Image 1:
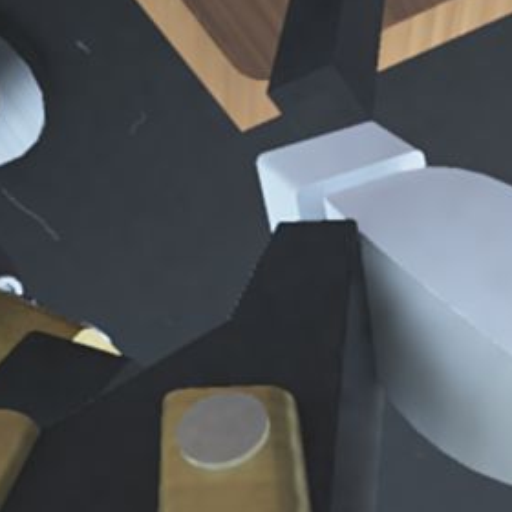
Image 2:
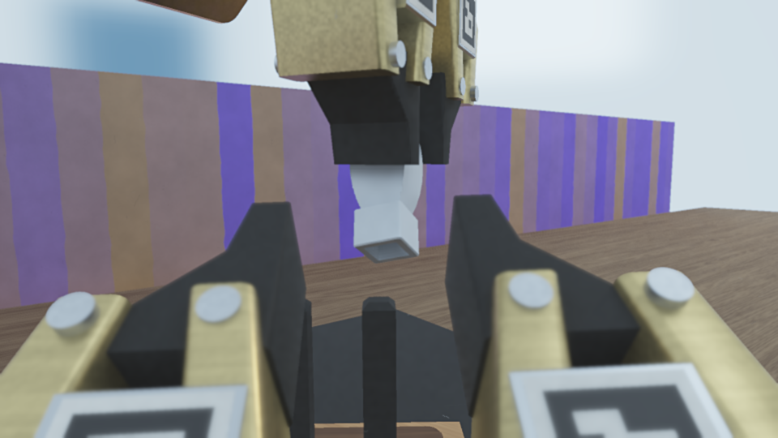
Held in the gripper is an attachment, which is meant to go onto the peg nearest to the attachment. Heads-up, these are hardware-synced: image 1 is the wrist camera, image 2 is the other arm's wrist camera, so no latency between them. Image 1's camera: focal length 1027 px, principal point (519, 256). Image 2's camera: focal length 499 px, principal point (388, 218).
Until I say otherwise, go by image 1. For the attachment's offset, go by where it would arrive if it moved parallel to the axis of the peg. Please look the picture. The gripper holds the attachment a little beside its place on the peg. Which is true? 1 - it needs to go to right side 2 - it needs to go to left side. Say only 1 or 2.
2
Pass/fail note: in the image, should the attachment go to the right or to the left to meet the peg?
To the left
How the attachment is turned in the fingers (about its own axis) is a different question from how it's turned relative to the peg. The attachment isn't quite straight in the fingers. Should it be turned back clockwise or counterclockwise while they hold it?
It should be turned back clockwise, 4 degrees.
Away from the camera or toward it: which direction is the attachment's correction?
Toward the camera.
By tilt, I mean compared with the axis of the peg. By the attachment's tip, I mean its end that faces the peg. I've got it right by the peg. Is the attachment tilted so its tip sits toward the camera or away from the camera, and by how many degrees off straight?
Tip away from the camera, 22°
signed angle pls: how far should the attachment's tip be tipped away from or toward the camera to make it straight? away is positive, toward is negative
-22°
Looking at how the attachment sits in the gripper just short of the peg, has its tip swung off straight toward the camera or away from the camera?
Its tip has swung 22° away from the camera.
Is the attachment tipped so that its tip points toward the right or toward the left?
Its tip points toward the left.
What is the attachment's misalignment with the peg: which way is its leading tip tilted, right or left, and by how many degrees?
Left, 26 degrees
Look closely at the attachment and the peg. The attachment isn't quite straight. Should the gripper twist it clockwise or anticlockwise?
anticlockwise
